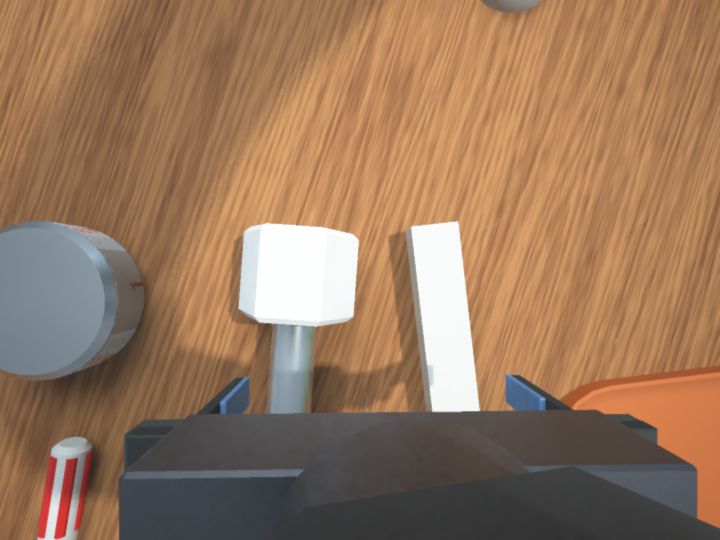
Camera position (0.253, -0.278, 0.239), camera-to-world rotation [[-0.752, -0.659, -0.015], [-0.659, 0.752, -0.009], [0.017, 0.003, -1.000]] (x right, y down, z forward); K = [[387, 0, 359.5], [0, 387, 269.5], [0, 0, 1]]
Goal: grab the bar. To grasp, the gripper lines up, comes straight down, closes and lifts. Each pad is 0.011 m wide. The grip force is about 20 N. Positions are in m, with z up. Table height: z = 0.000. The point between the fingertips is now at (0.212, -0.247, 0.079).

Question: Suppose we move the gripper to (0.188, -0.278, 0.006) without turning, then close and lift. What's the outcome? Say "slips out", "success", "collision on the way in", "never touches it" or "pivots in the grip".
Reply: success
